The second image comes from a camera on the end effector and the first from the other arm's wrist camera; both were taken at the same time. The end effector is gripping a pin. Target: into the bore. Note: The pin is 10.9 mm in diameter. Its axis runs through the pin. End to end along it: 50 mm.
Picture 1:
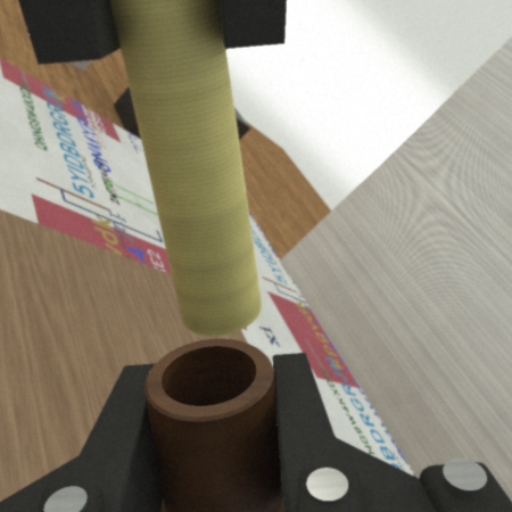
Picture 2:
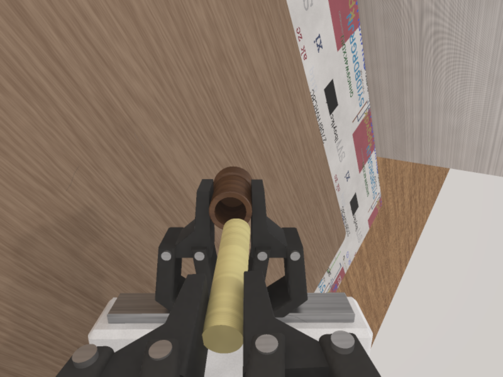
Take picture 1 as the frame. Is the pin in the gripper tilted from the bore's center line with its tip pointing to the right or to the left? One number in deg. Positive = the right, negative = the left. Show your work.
Tip at (221, 308)
30 mm back along its center line: (181, 90)
If it were straight, that would be at (196, 82)
The difference has a component of 15.9 px to the left
At about 8.94 px/mm, that's 15.9 / 8.94 = 1.8 mm
Its tail end leans asin(1.8 / 30) = 3° that way, so its tip points to the right
So: 3

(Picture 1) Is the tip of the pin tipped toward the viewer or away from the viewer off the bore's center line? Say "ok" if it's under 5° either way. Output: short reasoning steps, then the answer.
If it were straight, the pin would be seen about 60° from end-on
It's seen about 53° from end-on
Its tail end leans 60 - 53 = 7° toward the viewer, so its tip points away from the viewer
So: Away

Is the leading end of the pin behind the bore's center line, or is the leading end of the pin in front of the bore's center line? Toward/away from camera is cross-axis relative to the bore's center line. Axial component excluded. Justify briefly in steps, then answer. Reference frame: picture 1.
Picture 1: tip at (221, 308), bore at (209, 373)
Picture 2: tip at (236, 230), bore at (230, 212)
Let g be the gap along the axis, d the offset away from picture 1's camera, and s the offset to the right in picture 1
s ≈ 2.7 mm
In picture 1 it looks 8.0 mm out along the axis: 0.81 g + 0.59 d - 0.01 s = 8.0
In picture 2 it looks 6.9 mm out along the axis: 0.41 g - 0.89 d - 0.22 s = 6.9
Solving: g = 12.0 mm, d = -2.9 mm
So: In front
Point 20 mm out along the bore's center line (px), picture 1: (193, 248)
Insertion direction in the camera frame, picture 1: [0.07, 0.94, 0.35]
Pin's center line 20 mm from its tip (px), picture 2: (232, 263)
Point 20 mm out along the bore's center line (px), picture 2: (227, 233)
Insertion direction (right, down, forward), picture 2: [-0.02, -0.33, 0.94]
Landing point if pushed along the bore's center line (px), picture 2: (237, 217)
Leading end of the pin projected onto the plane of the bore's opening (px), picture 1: (229, 383)

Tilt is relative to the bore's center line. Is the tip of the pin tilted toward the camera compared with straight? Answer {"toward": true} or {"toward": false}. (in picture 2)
{"toward": true}

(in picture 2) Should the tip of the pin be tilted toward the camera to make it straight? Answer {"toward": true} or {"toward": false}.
{"toward": false}
